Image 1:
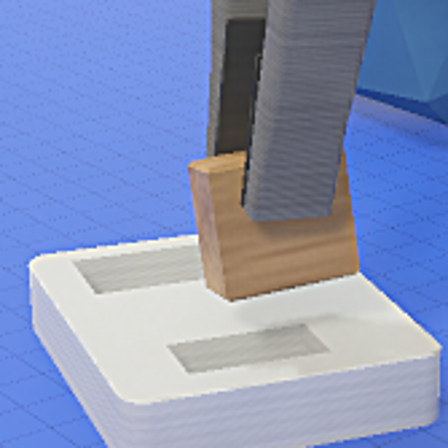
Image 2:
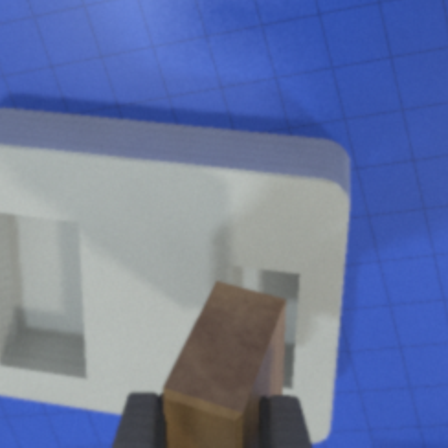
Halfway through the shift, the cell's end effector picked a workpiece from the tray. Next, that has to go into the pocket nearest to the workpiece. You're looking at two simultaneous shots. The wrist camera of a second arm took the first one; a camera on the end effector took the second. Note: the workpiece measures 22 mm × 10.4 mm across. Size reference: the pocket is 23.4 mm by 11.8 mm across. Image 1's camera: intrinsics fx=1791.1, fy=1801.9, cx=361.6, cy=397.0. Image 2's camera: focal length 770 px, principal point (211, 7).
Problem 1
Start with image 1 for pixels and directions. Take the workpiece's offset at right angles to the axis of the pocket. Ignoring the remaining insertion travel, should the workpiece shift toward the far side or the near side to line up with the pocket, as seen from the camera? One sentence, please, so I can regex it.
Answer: It should shift toward the near side.
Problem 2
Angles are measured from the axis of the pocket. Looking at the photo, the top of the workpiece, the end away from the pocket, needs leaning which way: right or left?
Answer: right
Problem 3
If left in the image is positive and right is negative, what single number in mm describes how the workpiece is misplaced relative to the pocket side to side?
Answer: -5.6 mm
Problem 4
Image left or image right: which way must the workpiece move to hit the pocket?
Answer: Image left
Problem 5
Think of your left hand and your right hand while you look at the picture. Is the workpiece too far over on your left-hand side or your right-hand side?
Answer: It's too far over on the right-hand side.
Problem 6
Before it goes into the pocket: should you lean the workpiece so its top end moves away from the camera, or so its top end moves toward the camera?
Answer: toward
